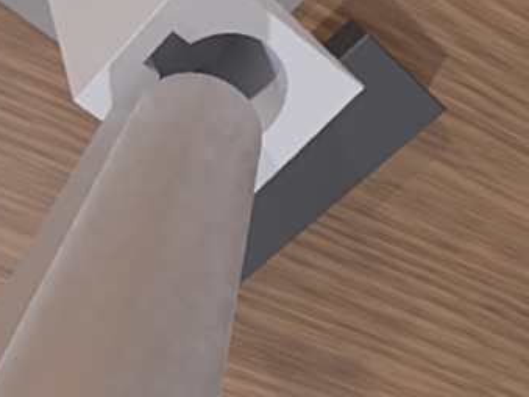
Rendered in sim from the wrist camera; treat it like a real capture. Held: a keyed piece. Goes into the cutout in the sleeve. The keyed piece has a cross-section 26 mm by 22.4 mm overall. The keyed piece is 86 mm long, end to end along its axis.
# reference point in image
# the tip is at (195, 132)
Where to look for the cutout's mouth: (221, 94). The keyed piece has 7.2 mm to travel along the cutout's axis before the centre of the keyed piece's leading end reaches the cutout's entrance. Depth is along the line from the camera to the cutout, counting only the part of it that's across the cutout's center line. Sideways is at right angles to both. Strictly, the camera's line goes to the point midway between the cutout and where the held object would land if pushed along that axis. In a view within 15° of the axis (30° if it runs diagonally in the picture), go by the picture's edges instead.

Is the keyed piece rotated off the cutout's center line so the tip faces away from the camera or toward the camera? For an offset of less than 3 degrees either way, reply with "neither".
away
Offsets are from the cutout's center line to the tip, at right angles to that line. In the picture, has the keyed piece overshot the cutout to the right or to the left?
It has overshot to the left.
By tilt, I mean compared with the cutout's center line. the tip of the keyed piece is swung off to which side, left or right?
right
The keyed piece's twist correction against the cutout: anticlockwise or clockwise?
The twist correction is clockwise.
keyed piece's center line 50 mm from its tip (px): (127, 331)
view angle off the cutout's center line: 33 degrees
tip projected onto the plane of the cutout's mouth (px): (184, 111)
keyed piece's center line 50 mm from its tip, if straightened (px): (316, 365)
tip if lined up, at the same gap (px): (233, 114)
